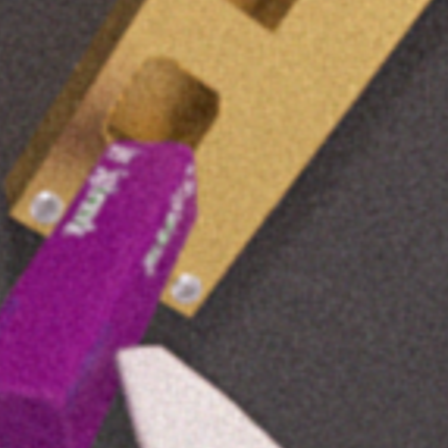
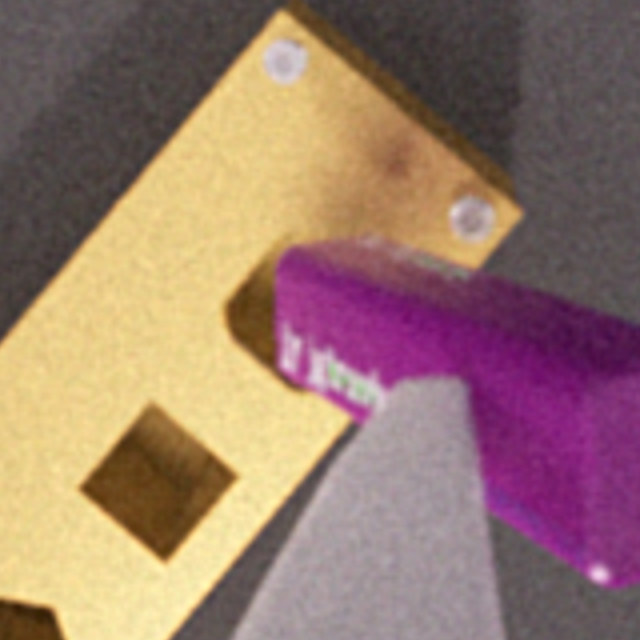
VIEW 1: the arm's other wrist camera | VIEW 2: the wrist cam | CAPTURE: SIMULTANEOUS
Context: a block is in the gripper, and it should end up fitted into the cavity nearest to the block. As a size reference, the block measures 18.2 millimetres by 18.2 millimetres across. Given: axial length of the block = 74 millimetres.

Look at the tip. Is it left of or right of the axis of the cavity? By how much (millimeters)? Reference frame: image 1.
5 mm left
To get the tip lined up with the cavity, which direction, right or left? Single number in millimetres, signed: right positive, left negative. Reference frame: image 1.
5
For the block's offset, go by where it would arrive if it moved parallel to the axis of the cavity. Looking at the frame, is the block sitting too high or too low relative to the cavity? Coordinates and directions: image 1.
Too low
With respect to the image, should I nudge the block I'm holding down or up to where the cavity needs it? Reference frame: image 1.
up
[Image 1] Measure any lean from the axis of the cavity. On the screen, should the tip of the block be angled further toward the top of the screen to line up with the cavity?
No
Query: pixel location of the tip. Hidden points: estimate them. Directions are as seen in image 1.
(153, 183)
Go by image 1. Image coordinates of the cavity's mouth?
(164, 118)
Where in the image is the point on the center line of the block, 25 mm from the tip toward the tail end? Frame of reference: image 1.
(114, 251)
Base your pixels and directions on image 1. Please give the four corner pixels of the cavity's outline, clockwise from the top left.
(153, 49), (229, 102), (174, 181), (99, 133)
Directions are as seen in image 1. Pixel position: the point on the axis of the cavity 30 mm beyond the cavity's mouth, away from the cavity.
(199, 164)
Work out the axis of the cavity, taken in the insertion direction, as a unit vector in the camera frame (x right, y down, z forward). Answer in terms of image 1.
[-0.15, -0.52, 0.84]
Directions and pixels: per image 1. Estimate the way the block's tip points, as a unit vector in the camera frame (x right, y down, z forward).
[0.31, -0.64, 0.70]
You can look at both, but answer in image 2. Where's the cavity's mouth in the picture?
(300, 313)
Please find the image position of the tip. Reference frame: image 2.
(333, 303)
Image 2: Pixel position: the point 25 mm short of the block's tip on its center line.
(415, 343)
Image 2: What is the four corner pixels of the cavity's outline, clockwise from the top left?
(292, 224), (389, 305), (308, 402), (211, 320)
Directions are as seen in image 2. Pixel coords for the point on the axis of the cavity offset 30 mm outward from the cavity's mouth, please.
(279, 399)
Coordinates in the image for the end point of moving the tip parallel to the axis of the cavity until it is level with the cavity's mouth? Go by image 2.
(340, 265)
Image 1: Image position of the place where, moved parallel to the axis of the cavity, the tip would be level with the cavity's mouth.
(137, 157)
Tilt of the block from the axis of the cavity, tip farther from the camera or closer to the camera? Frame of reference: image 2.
Farther
